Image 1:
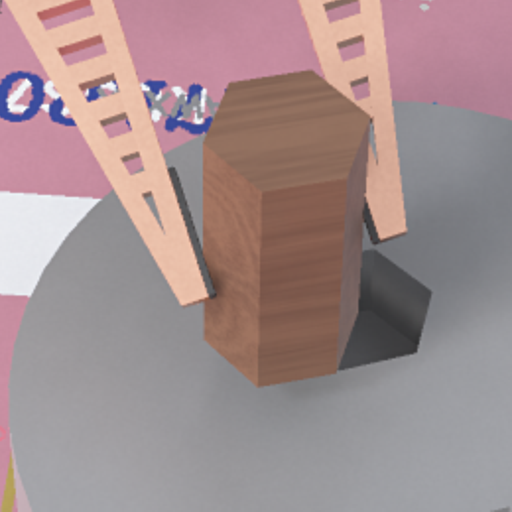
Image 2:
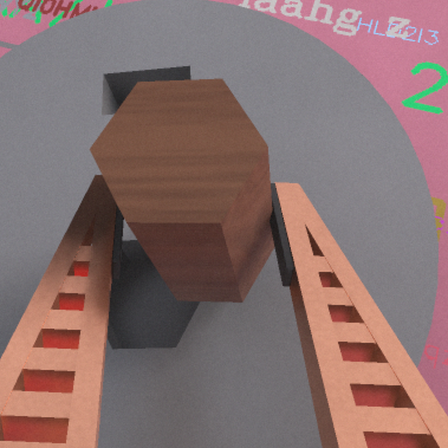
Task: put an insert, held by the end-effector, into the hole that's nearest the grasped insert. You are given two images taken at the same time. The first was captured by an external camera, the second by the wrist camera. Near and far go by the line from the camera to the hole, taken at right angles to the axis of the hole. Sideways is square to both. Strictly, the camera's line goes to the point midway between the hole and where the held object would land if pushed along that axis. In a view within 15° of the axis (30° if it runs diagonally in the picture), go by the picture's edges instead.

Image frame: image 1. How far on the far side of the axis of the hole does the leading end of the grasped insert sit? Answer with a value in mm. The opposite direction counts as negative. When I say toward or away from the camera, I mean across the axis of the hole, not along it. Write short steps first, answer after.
Image 1: bottom at [281, 326], hole at [357, 308]
Image 2: bottom at [210, 246], hole at [144, 291]
Let g be the gap along the axis, d the offset away from image 1's camera, and s the offset to the right in image 1
s ≈ -12.3 mm
In image 1 it looks -3.7 mm out along the axis: 0.62 g + 0.79 d + 0.02 s = -3.7
In image 2 it looks -1.7 mm out along the axis: 0.29 g - 0.51 d + 0.81 s = -1.7
Solving: g = 8.7 mm, d = -11.2 mm
Answer: -11.2

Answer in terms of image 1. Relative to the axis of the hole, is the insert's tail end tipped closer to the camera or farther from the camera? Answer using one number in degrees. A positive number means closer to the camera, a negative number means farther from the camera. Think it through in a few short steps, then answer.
If it were straight, the insert would be seen about 38° from end-on
It's seen about 38° from end-on
Its tail end leans 38 - 38 = 0°
Answer: 0

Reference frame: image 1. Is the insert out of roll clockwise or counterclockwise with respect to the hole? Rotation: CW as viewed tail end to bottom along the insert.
clockwise
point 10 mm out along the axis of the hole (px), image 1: [359, 270]
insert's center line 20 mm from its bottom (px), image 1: [283, 247]
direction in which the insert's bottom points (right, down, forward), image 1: [-0.02, 0.69, 0.72]
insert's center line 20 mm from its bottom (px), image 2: [199, 212]
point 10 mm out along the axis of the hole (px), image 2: [135, 280]
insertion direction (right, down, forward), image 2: [0.19, 0.47, 0.86]
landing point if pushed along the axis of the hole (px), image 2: [214, 258]
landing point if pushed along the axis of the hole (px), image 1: [280, 359]

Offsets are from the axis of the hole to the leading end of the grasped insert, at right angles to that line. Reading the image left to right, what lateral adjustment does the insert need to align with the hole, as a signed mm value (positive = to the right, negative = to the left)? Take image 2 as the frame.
-16.5 mm

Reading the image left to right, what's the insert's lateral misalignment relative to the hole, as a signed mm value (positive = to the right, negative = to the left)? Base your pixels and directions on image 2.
+16.5 mm
